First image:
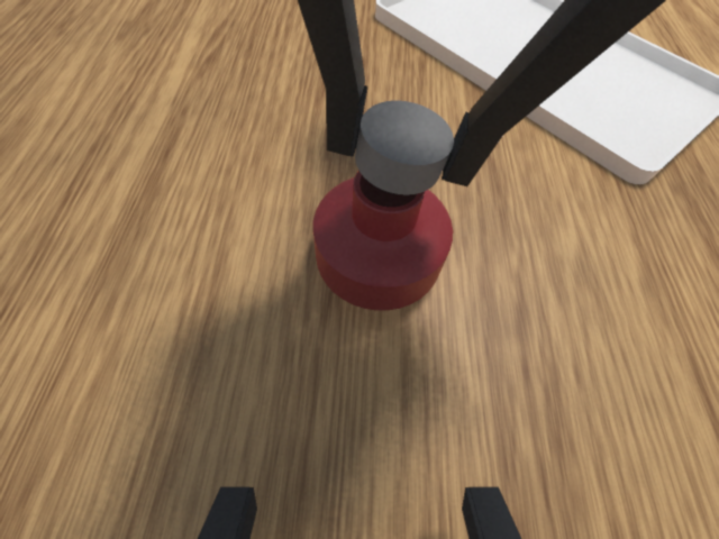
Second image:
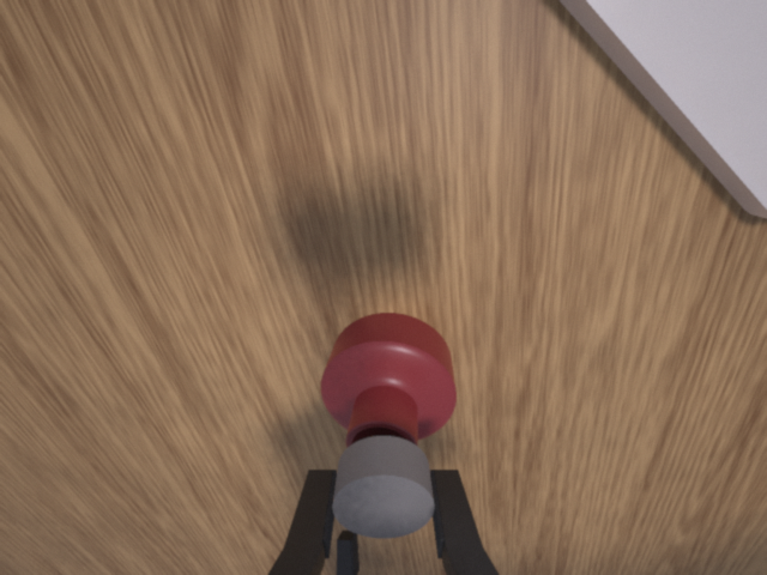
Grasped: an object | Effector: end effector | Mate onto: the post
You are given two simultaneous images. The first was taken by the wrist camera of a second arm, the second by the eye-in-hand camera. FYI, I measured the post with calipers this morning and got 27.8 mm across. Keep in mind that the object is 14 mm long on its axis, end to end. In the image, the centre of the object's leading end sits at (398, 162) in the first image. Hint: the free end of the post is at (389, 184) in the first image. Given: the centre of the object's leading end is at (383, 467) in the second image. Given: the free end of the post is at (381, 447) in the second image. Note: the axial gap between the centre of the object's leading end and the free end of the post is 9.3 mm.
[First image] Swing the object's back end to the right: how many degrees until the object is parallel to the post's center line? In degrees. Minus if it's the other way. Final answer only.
-6
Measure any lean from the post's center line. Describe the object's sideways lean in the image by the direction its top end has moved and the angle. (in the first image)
Right, 6°
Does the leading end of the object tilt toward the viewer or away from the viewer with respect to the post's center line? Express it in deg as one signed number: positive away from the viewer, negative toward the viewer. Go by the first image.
-2
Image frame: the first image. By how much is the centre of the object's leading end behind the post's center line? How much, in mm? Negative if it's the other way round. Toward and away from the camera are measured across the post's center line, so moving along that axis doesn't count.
2.4
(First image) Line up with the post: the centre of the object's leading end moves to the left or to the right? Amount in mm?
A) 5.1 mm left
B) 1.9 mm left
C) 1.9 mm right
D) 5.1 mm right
B
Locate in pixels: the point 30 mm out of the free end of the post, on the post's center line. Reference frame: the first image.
(399, 117)
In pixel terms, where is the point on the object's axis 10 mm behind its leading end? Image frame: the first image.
(404, 140)
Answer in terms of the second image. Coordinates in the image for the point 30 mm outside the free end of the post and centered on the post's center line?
(370, 538)
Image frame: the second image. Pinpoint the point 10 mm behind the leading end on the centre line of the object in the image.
(383, 496)
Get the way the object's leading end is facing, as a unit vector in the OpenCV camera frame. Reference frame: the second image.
[0.00, -0.42, 0.91]
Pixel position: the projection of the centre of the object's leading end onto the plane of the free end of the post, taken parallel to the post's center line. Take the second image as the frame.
(385, 444)
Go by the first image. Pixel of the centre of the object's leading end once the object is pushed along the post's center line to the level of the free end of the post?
(395, 180)
